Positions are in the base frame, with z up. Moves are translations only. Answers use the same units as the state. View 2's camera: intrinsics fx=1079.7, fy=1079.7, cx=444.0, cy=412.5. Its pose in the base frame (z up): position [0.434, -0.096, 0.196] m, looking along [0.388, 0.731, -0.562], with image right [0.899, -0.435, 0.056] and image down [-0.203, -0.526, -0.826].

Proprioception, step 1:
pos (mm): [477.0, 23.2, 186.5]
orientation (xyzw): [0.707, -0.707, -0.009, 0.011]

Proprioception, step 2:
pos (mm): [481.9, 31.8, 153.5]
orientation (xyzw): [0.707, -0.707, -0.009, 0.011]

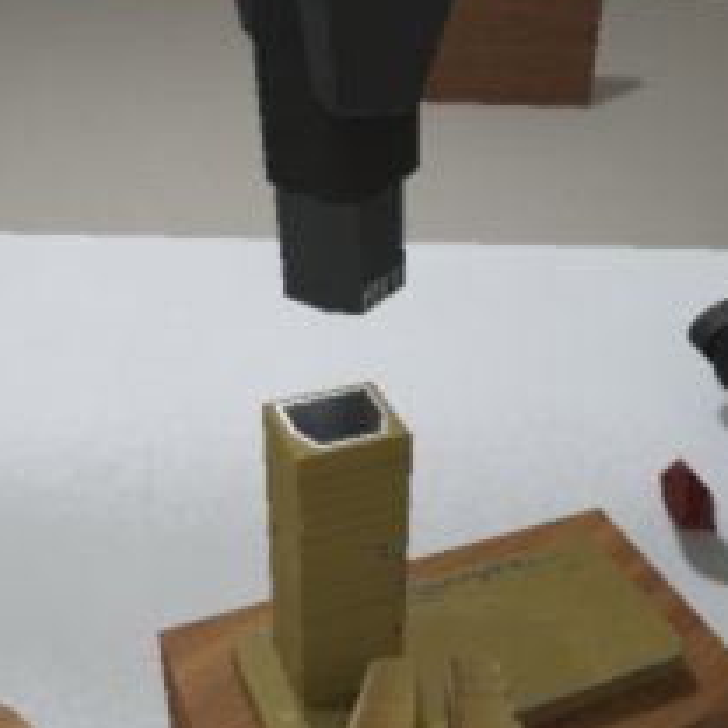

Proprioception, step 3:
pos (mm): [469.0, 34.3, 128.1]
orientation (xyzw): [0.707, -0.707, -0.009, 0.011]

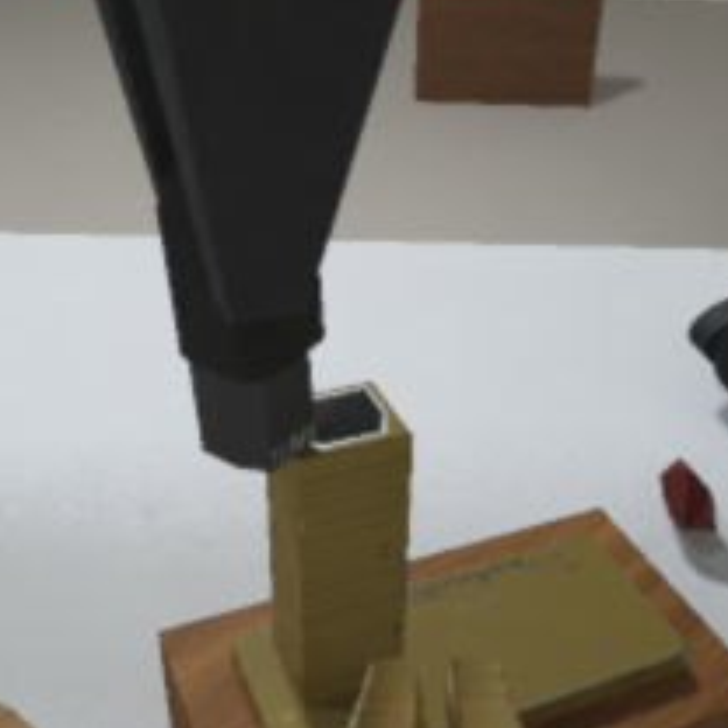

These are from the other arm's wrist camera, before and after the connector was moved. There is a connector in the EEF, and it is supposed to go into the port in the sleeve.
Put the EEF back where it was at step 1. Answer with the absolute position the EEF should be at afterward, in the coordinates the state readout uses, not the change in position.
[477.0, 23.2, 186.5]
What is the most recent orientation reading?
[0.707, -0.707, -0.009, 0.011]
